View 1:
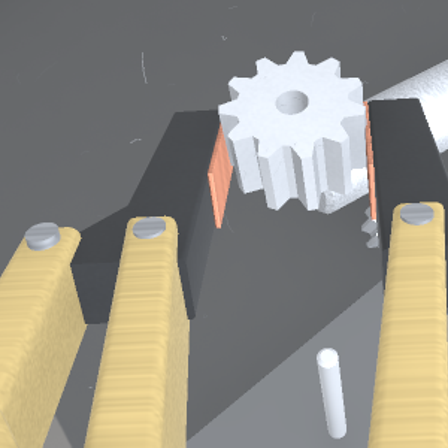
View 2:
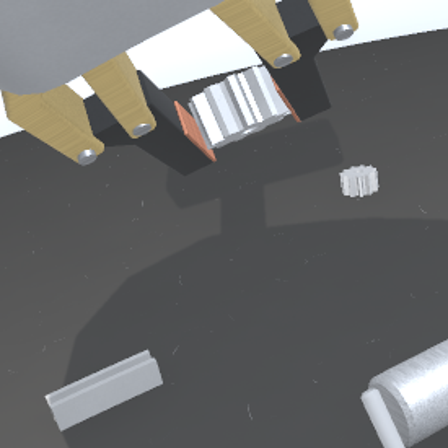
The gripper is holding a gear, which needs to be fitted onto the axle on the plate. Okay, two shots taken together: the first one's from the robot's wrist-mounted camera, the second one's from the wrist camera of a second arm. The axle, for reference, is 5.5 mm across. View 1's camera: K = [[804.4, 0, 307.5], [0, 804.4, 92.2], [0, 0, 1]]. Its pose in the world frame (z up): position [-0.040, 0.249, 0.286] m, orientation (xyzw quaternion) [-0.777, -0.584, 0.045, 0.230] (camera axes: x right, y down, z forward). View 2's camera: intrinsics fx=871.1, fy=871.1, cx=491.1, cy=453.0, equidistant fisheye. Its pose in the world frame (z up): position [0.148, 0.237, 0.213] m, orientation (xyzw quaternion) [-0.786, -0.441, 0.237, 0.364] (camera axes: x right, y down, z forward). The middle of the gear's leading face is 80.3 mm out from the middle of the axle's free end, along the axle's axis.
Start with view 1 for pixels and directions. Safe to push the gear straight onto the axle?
Yes. It's lined up and straight, so slide it straight on.
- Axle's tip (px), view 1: (327, 355)
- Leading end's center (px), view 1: (299, 155)
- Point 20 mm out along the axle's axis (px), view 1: (321, 317)
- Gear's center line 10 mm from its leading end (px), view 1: (294, 118)
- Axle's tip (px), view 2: (368, 391)
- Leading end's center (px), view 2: (250, 130)
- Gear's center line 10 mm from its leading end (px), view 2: (236, 97)
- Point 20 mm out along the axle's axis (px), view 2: (339, 327)
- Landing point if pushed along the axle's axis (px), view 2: (368, 391)
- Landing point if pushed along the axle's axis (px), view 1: (327, 355)
